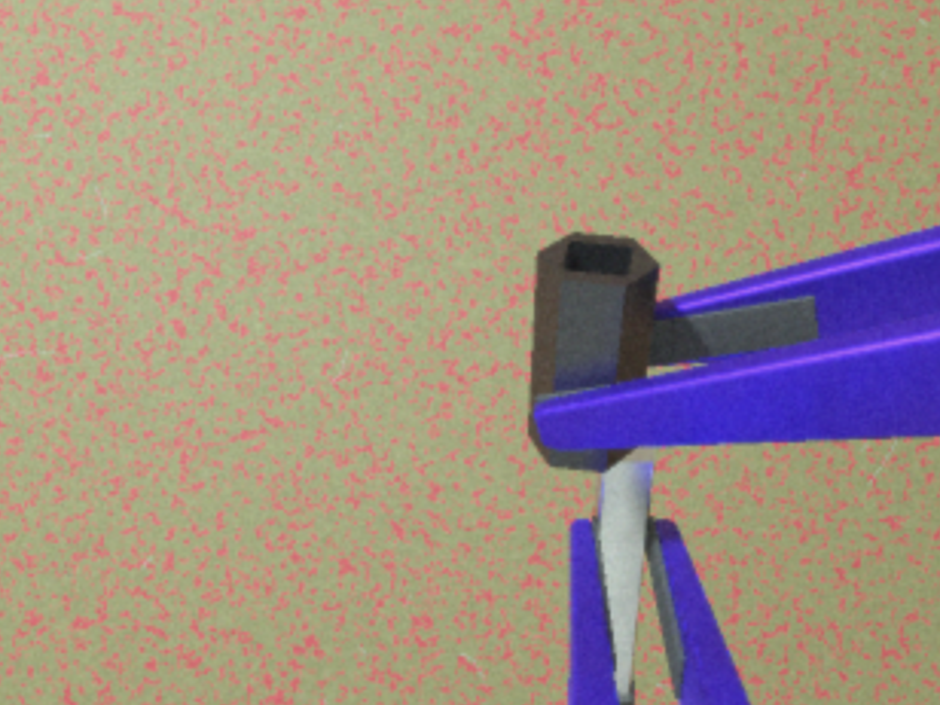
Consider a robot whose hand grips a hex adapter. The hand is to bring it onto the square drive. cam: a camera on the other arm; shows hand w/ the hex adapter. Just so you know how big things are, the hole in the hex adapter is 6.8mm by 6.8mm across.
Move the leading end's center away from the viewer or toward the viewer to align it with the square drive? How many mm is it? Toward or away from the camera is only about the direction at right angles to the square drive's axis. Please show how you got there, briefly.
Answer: Leading end at [582, 443], square drive at [626, 446]
Gap along the axis ≈ 3.2 mm
Pushed straight on, it lands at [580, 465]
Its miss has a component of 22.6 px toward the viewer
Scale that way ≈ 5.07 px/mm
Offset = 22.6 / 5.07 = 4.5 mm
Answer: Away, 4.5 mm

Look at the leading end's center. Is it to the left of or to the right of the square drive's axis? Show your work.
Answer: Leading end at [582, 443], square drive at [626, 446]
Gap along the axis ≈ 3.2 mm
Pushed straight on, it lands at [580, 465]
Its miss has a component of 44.4 px to the left
Scale that way ≈ 8.47 px/mm
Offset = 44.4 / 8.47 = 5.2 mm
Answer: Left

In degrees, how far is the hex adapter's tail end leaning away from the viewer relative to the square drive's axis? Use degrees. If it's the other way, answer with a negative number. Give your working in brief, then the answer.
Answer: If it were straight, the hex adapter would be seen about 54° from end-on
It's seen about 55° from end-on
Its tail end leans 55 - 54 = 1° away from the viewer, so its leading end points toward the viewer
Answer: +1

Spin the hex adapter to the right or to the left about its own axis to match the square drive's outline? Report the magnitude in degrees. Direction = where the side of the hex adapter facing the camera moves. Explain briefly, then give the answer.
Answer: Across its leading end, its midline runs from [530, 437] to [633, 449]
Matched to the square drive, that would run from [530, 442] to [633, 444]
So it's rolled about 9° to the left
Answer: Right, 9 deg

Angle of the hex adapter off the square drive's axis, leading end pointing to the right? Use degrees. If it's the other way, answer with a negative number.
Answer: -1

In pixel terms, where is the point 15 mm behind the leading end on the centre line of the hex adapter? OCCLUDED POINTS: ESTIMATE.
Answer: [592, 328]

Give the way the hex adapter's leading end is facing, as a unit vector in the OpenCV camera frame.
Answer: [-0.03, 0.76, 0.65]

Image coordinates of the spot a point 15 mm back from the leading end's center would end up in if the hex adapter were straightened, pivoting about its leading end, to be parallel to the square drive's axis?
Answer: [588, 329]
